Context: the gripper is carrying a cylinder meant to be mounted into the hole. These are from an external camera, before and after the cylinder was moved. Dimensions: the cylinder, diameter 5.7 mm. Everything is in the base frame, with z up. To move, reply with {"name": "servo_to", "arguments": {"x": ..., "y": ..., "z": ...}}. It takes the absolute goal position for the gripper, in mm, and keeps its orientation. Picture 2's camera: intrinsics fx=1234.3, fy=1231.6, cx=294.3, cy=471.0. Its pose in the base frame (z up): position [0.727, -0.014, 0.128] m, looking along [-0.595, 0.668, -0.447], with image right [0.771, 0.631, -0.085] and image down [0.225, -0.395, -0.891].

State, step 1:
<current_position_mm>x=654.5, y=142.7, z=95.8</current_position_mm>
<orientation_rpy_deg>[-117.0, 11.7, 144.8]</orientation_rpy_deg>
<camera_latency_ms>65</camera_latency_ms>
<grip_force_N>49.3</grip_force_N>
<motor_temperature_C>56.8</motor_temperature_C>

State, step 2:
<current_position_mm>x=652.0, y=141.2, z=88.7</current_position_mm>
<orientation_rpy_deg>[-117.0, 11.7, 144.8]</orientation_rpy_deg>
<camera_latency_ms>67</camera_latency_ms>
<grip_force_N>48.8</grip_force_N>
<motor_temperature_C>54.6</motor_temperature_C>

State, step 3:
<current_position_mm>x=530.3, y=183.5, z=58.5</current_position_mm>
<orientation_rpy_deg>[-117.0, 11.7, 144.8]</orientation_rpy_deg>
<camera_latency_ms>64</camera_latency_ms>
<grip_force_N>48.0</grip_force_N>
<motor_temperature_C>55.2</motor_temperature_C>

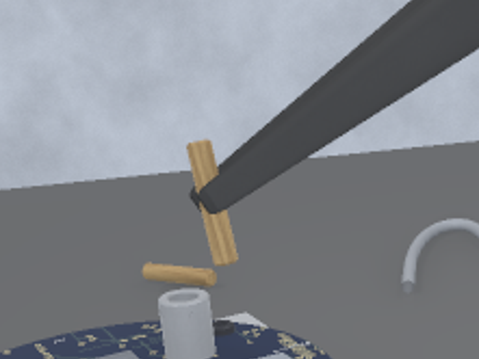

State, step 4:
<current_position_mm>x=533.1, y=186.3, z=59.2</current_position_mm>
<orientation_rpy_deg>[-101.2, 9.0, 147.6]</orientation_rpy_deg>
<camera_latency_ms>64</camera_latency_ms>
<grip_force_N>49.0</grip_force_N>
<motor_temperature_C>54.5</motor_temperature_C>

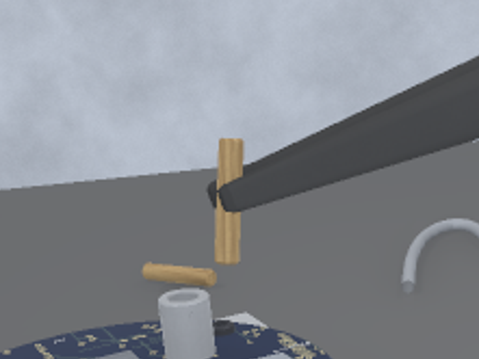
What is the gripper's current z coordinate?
59.2 mm
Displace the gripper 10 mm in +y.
{"name": "servo_to", "arguments": {"x": 533.1, "y": 196.3, "z": 59.2}}
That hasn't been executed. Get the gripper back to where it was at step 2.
{"name": "servo_to", "arguments": {"x": 652.0, "y": 141.2, "z": 88.7}}
